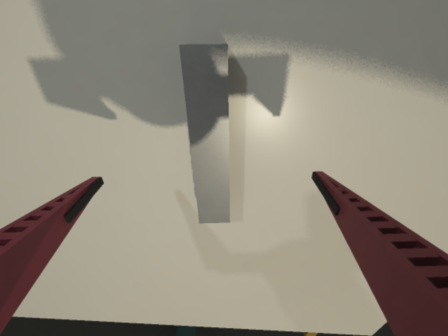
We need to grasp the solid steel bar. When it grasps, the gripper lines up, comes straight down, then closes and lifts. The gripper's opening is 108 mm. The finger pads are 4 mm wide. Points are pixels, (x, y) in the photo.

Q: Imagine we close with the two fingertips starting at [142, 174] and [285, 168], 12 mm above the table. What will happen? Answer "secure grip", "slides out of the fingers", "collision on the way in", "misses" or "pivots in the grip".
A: secure grip
